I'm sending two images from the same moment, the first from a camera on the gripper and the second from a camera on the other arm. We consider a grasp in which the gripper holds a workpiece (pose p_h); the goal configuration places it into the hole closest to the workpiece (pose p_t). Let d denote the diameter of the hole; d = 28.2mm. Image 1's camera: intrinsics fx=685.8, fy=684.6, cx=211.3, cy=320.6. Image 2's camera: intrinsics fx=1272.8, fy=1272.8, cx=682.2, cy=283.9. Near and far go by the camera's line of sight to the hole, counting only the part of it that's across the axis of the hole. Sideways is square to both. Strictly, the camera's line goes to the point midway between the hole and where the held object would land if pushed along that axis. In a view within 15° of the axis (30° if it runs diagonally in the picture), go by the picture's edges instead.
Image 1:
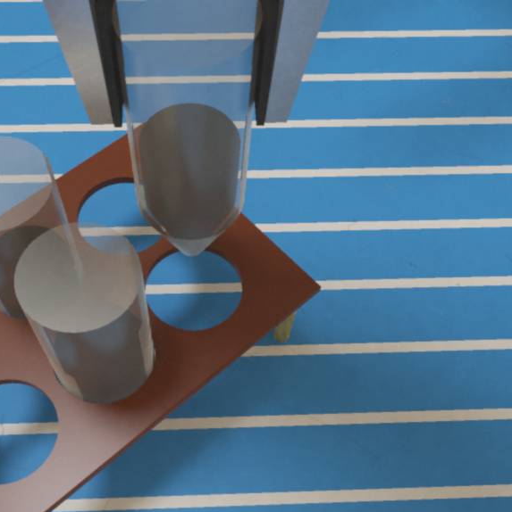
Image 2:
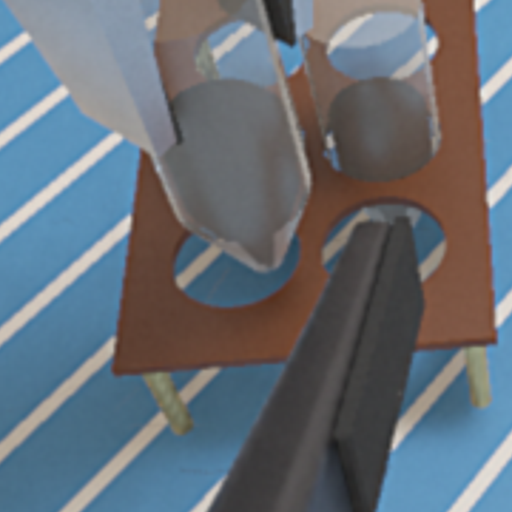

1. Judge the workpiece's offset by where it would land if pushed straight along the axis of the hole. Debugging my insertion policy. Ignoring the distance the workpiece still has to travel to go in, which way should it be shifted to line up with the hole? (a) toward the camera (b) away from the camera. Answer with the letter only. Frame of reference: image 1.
a
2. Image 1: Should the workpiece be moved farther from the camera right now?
No
